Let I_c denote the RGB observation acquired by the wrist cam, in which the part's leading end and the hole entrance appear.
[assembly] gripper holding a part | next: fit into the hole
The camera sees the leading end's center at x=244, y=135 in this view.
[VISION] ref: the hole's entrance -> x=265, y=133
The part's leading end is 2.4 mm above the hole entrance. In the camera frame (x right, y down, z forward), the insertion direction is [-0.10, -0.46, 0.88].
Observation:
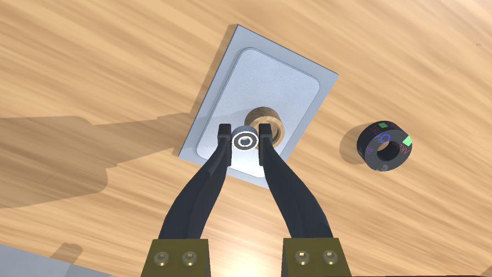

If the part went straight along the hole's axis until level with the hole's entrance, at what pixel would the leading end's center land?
x=244, y=134
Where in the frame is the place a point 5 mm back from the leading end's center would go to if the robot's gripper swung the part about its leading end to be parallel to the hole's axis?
x=245, y=139
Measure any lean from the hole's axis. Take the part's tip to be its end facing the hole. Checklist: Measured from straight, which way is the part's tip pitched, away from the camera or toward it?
The tip is pitched 12° toward the camera.
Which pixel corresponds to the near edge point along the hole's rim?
x=262, y=122
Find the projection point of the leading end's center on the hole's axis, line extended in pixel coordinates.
x=266, y=135
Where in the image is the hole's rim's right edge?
x=278, y=130
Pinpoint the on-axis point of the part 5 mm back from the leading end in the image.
x=245, y=141
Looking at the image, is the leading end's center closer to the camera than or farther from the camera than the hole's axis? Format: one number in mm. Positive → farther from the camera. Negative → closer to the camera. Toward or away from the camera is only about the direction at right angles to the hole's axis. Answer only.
-3.5
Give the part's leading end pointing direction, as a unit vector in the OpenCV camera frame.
[-0.09, -0.65, 0.76]
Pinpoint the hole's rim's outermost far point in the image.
x=268, y=145
